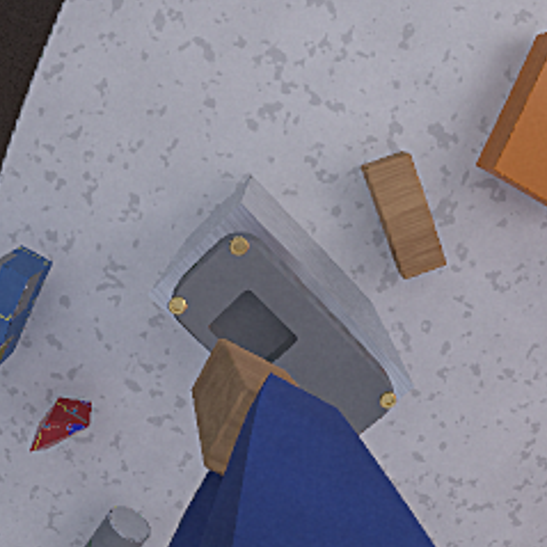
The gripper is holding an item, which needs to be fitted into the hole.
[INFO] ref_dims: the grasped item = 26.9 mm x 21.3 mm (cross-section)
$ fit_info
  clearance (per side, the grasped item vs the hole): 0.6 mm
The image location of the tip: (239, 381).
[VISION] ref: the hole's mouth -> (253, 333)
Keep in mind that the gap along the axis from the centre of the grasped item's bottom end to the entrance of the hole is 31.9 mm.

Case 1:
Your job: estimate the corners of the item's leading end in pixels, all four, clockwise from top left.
(220, 339), (285, 373), (258, 422), (193, 390)

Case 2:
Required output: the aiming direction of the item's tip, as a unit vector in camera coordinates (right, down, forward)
[-0.14, -0.25, 0.96]

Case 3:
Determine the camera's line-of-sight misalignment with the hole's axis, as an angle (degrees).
19°

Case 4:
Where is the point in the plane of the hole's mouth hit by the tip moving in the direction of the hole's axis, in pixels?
(243, 348)

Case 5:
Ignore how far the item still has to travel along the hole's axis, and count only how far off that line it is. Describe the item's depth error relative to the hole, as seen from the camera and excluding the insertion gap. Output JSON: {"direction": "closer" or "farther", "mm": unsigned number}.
{"direction": "farther", "mm": 6.5}

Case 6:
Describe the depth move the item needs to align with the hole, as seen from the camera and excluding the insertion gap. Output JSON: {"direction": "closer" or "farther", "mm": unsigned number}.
{"direction": "closer", "mm": 6.5}

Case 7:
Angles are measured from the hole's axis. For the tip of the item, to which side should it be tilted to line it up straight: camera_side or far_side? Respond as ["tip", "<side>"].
["tip", "camera_side"]

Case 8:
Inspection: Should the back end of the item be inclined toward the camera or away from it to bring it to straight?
The back end should be inclined 11° away from the camera.

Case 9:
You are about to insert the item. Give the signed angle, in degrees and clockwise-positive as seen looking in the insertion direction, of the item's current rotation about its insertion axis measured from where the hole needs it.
-16°

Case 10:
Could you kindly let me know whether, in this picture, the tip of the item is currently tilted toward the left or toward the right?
The tip is tilted toward the left.

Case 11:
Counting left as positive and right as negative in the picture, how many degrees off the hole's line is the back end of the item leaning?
-8°
